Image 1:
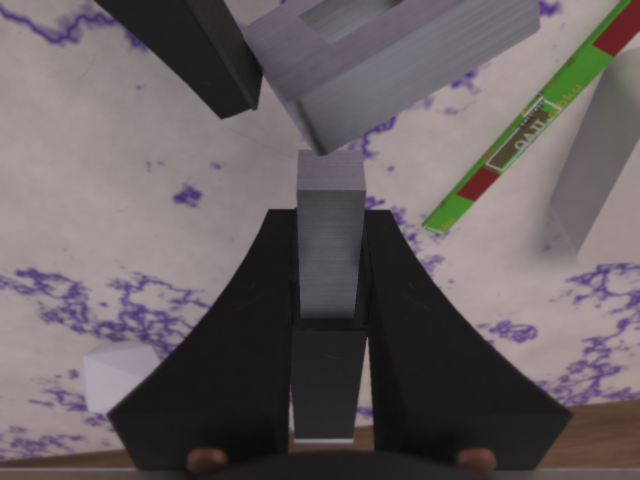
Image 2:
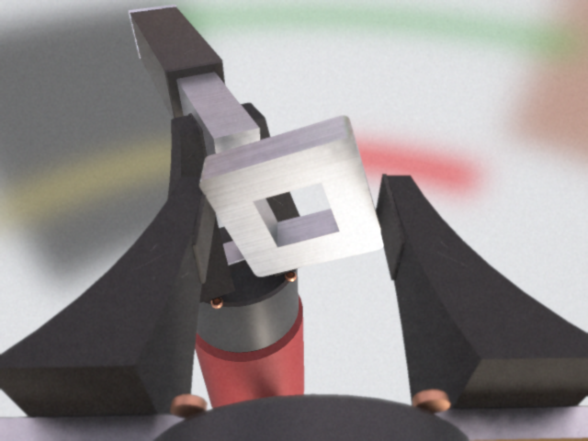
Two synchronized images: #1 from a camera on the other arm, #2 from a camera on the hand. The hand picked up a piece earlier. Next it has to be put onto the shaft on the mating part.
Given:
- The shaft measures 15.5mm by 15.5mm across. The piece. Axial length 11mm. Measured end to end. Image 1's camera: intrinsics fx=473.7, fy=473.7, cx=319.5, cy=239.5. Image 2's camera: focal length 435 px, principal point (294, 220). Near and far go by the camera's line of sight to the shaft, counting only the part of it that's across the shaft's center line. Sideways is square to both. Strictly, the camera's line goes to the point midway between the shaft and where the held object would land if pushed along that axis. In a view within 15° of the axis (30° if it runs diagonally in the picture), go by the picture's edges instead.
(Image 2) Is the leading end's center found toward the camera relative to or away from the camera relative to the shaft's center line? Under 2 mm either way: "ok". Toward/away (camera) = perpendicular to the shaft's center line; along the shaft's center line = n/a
Away
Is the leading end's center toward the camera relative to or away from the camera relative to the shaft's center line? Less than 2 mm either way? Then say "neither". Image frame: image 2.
Away
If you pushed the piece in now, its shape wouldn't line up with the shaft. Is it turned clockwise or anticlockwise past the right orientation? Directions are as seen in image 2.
It's turned anticlockwise past it.
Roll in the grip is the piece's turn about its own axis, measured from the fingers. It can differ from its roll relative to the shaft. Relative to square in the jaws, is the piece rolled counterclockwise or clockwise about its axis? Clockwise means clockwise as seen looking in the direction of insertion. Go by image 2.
Counterclockwise
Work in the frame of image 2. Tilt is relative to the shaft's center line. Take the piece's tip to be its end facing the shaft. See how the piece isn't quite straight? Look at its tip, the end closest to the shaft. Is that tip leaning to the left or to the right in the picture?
Right
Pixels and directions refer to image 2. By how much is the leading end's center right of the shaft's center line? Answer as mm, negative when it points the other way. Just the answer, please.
8
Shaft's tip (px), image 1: (330, 168)
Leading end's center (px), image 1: (379, 55)
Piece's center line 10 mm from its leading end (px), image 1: (361, 6)
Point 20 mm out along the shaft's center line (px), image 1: (333, 88)
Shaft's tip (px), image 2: (238, 153)
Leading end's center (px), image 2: (297, 192)
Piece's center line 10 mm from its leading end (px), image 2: (298, 214)
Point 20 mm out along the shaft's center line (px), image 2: (261, 186)
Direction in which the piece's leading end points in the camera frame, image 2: [-0.02, -0.69, 0.72]
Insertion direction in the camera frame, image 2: [-0.42, -0.61, 0.67]
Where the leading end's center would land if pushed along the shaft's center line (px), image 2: (263, 147)
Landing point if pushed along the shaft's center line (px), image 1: (368, 169)
